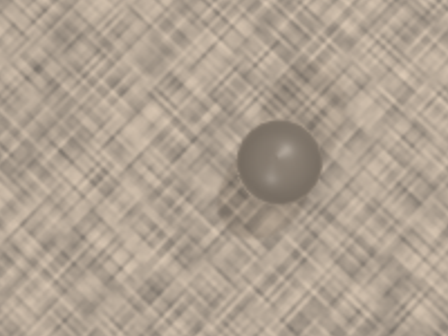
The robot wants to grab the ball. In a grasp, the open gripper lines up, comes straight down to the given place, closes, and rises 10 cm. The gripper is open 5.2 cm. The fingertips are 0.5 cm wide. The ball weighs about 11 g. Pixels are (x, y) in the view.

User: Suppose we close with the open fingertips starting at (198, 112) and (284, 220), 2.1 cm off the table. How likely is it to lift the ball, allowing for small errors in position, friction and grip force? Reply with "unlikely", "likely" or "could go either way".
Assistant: unlikely
